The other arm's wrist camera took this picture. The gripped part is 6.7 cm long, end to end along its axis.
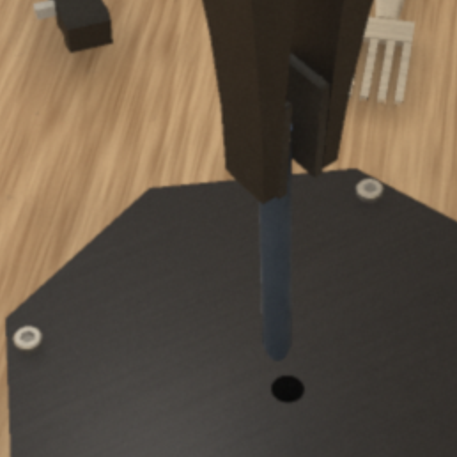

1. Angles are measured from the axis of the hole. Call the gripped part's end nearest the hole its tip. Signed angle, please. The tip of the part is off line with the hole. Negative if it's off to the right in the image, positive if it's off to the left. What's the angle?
-3°
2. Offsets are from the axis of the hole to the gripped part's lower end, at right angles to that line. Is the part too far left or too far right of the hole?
left
